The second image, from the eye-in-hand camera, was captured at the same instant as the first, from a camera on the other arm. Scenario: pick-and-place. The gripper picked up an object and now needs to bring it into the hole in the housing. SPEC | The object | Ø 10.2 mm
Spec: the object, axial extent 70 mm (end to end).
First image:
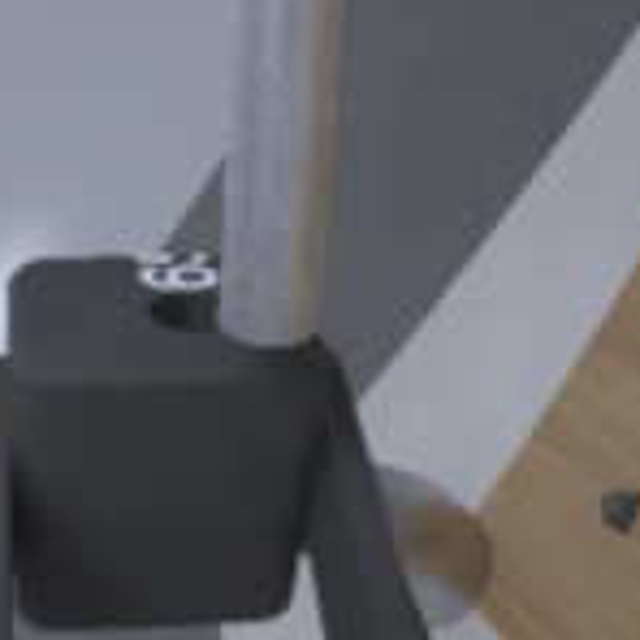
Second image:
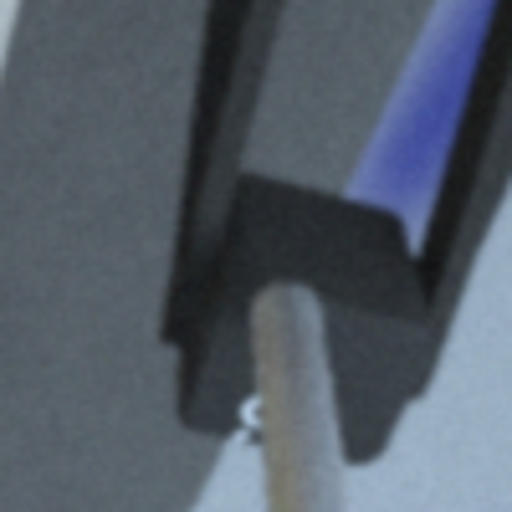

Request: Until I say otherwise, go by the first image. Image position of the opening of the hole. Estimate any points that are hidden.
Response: [193, 311]

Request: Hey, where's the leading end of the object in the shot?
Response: [267, 322]

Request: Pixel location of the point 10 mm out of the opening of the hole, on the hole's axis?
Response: [197, 233]

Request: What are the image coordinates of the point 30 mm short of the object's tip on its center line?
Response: [284, 38]

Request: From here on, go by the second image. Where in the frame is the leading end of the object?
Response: [284, 311]

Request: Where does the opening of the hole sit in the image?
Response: [287, 369]

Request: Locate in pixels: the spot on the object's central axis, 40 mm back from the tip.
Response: [305, 491]

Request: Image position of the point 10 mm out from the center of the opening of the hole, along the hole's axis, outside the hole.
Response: [290, 408]

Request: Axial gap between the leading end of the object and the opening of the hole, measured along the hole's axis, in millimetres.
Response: 6.1 mm

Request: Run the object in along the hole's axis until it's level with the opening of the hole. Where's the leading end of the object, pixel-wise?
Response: [283, 289]

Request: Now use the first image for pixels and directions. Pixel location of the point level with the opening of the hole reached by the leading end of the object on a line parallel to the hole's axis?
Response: [261, 372]

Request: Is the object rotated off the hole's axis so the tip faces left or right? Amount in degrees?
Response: Right, 0.9 deg

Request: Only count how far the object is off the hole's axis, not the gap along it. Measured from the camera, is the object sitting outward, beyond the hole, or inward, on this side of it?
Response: Inward

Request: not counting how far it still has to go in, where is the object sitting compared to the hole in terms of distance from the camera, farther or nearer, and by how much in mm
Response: nearer, 13.2 mm
